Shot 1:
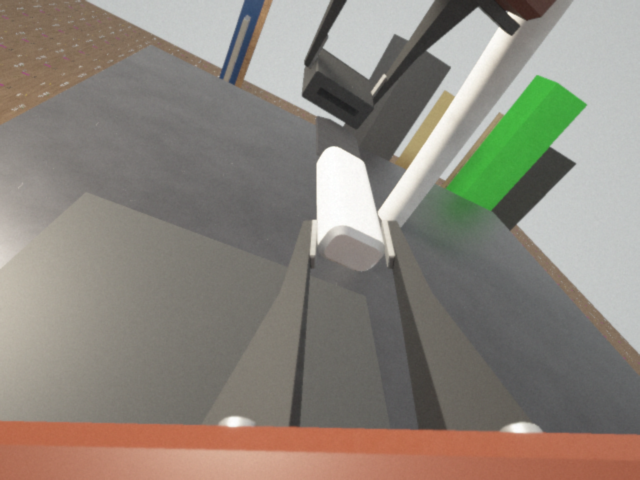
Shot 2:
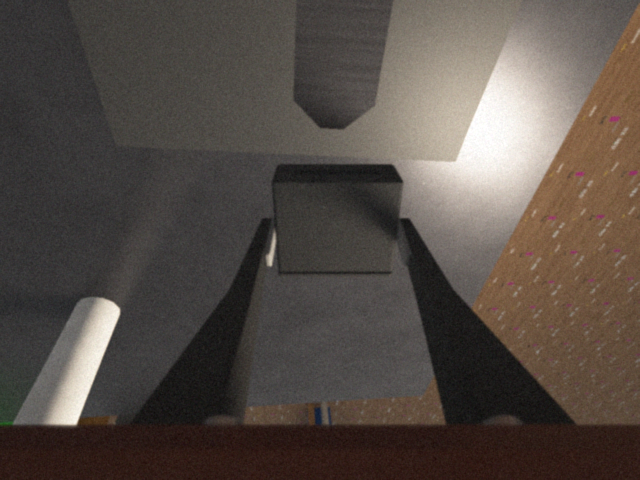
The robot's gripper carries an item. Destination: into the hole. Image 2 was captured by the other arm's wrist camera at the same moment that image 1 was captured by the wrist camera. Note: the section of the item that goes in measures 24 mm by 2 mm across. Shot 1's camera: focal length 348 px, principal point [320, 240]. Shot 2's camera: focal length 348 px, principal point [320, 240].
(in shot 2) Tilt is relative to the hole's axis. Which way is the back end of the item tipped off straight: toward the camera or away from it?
The back end is tipped toward the camera.
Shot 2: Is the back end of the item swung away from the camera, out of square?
No
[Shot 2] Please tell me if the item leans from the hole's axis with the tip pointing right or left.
Left
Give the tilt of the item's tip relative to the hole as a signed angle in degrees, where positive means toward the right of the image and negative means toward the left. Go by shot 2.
-5°
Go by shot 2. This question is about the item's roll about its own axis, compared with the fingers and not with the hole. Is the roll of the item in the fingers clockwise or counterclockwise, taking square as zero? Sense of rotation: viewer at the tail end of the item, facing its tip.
Clockwise
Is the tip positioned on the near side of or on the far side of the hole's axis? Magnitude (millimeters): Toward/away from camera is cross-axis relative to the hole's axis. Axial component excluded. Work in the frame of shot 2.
5.3 mm to the far side
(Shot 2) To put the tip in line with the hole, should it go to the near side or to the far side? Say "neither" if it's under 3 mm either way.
Near side
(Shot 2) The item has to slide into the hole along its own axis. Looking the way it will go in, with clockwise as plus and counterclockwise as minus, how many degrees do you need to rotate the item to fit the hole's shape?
+2°
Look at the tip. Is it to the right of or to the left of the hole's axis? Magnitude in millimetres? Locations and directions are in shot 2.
1.8 mm left
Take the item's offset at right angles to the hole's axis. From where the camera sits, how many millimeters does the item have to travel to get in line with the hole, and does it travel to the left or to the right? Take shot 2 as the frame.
1.8 mm, to the right
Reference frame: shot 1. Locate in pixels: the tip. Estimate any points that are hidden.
[335, 123]
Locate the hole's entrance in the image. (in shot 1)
[338, 102]
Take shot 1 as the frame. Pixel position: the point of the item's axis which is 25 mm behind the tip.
[337, 141]
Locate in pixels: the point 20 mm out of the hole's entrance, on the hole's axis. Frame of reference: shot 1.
[338, 121]
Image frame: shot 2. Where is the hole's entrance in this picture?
[336, 172]
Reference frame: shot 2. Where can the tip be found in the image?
[331, 128]
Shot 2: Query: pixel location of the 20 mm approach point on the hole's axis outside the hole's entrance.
[338, 104]
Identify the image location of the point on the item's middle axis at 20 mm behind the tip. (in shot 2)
[338, 57]
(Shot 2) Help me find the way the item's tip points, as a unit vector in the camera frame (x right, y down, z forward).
[-0.08, 0.76, 0.64]
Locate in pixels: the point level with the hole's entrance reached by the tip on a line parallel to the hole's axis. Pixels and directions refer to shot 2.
[330, 166]
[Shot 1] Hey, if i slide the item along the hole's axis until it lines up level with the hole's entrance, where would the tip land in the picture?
[335, 111]
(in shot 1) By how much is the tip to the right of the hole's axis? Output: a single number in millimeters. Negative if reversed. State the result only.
-1.9
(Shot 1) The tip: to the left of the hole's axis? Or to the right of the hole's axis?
Left
